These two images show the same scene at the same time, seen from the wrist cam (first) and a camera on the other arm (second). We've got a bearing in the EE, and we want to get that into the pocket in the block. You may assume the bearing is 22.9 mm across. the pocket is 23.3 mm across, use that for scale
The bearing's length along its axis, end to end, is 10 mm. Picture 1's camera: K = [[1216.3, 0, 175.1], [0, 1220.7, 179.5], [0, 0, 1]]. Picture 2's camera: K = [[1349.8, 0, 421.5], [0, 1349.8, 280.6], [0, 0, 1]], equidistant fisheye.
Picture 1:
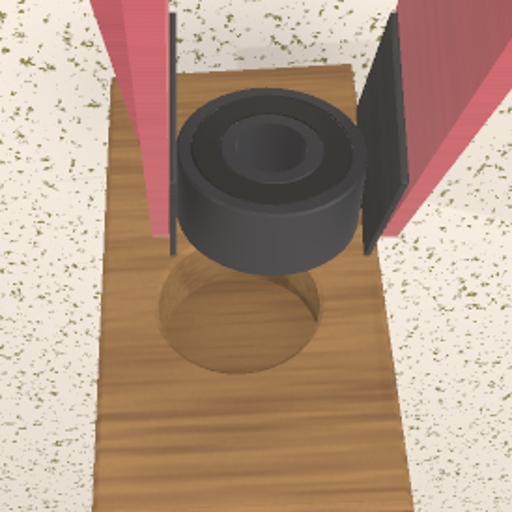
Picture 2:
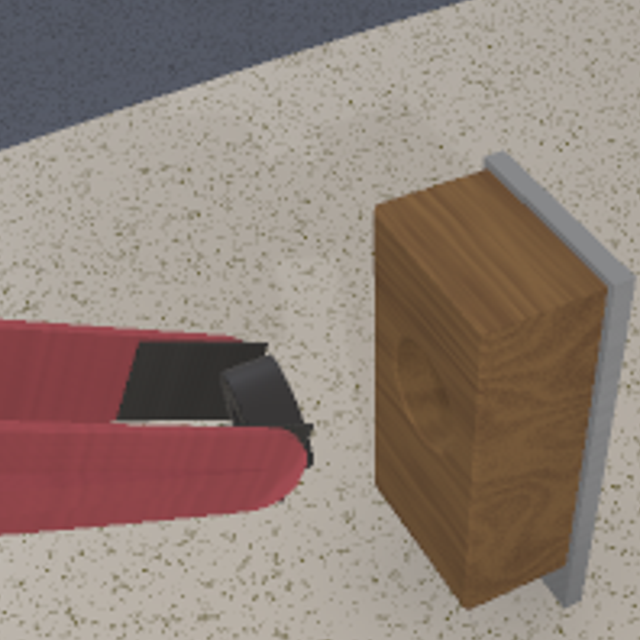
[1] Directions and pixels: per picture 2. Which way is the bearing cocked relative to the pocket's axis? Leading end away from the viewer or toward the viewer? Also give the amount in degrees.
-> 7° toward
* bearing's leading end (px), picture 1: (267, 207)
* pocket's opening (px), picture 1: (238, 300)
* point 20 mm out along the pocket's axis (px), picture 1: (232, 212)
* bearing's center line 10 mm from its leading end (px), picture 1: (271, 147)
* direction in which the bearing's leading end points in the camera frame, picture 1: [0.00, 0.72, 0.69]
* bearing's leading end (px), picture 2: (290, 410)
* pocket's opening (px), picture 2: (422, 395)
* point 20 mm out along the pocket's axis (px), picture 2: (331, 430)
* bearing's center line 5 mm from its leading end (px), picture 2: (265, 419)
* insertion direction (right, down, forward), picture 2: [0.87, -0.31, 0.39]
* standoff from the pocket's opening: 26 mm
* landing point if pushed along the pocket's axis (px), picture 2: (411, 364)
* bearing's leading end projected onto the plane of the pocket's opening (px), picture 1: (270, 326)
